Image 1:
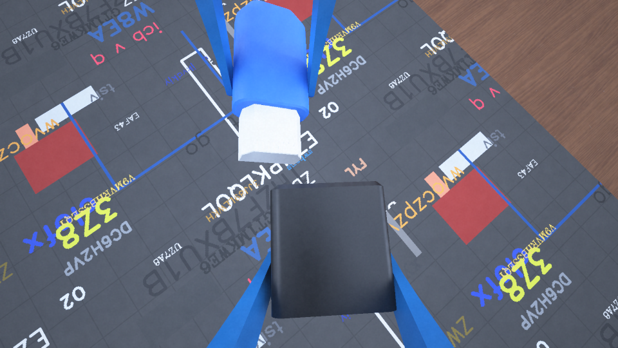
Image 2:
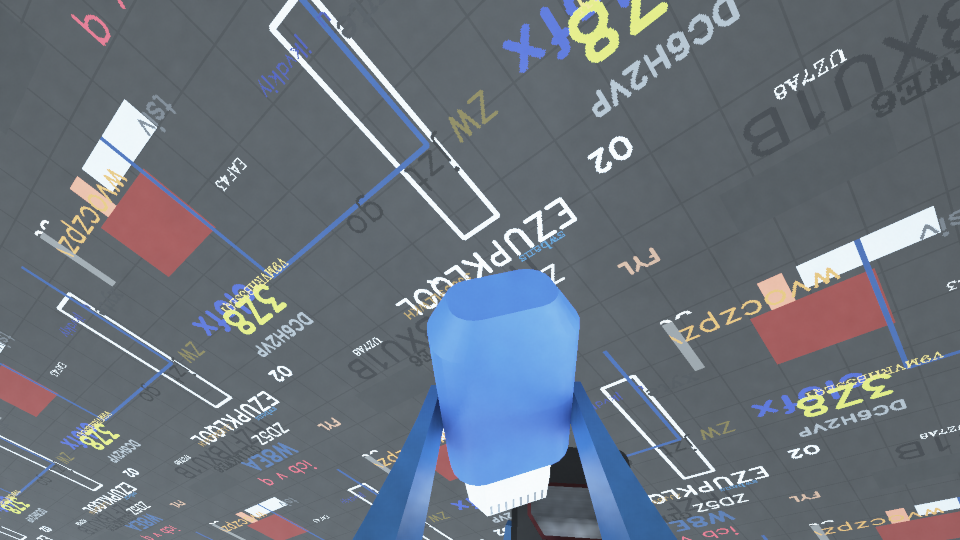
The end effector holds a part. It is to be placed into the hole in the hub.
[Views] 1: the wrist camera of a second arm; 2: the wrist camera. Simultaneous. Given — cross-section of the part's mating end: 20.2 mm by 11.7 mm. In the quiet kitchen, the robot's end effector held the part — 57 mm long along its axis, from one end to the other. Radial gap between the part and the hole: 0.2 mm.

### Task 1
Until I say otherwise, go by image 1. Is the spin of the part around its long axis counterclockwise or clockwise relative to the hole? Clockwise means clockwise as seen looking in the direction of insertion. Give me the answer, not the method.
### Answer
counterclockwise
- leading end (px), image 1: (271, 158)
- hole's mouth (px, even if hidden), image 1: (320, 189)
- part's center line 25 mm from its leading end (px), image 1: (271, 90)
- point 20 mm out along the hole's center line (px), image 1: (317, 132)
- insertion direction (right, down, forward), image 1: [0.04, 0.97, -0.24]
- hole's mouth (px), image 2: (572, 510)
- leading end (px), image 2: (508, 483)
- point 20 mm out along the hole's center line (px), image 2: (577, 464)
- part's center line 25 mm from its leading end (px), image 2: (506, 416)
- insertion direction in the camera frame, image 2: [0.06, 0.84, 0.54]
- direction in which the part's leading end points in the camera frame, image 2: [0.06, 0.84, 0.54]
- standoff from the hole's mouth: 11.2 mm
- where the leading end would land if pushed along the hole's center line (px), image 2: (509, 507)
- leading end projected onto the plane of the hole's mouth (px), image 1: (272, 191)

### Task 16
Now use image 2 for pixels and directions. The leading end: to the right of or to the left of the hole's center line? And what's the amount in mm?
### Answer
15.6 mm left
